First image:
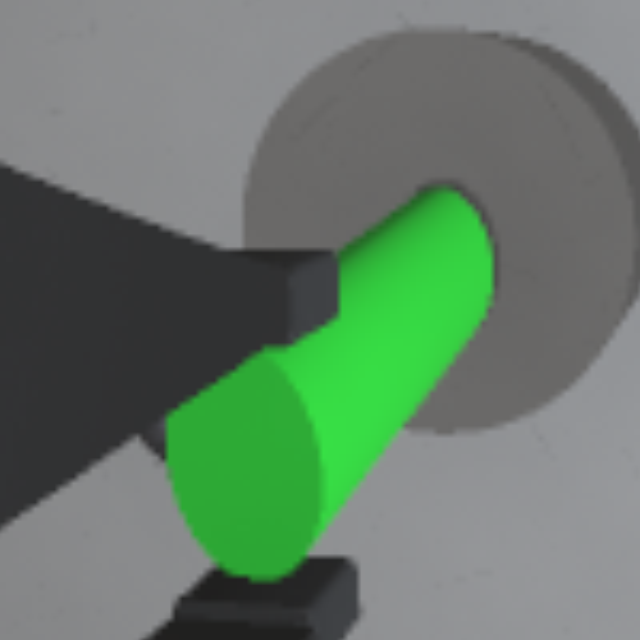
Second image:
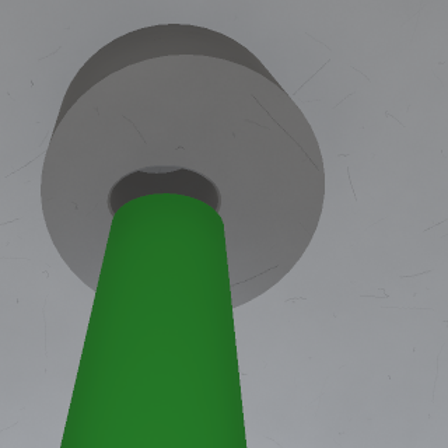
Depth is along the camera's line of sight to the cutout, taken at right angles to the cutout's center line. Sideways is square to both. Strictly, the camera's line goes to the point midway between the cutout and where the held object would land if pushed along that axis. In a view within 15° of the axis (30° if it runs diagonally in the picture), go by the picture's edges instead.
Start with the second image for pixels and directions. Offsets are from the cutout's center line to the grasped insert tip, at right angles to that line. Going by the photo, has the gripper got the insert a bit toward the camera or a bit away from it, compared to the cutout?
A bit away from the camera, 2 mm.
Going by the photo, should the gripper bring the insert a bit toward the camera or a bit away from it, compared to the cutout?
A bit toward the camera, 2 mm.
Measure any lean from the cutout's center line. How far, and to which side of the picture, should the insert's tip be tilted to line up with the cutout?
5° to the left
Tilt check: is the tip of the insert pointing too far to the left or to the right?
right
